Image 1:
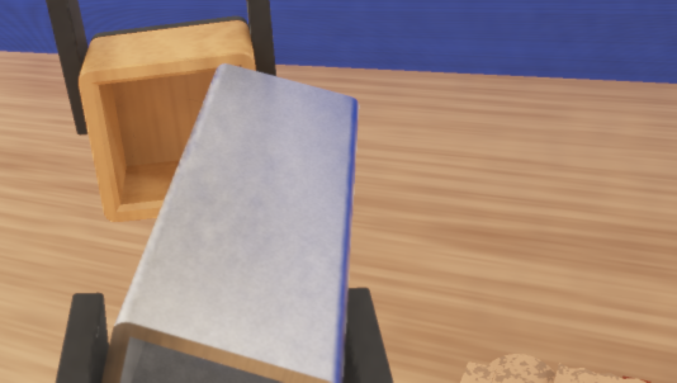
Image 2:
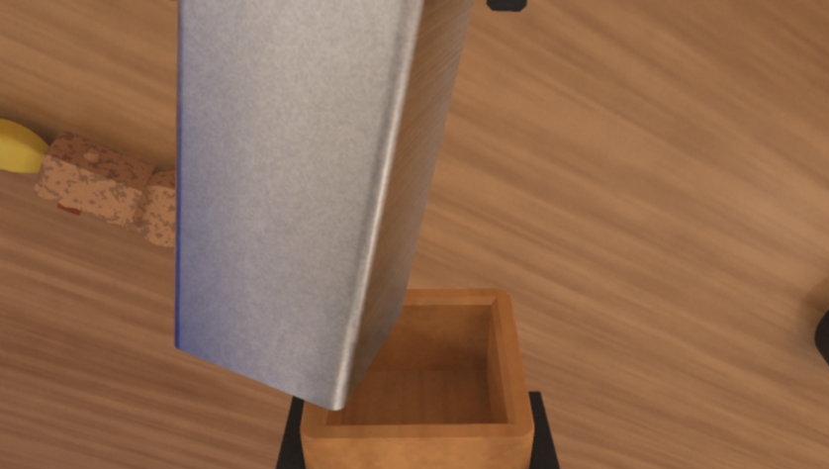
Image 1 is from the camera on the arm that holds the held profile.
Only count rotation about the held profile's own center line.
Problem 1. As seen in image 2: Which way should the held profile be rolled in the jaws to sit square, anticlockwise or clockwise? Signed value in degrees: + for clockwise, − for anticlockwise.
-13
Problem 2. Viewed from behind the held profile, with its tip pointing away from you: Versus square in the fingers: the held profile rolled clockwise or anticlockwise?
clockwise
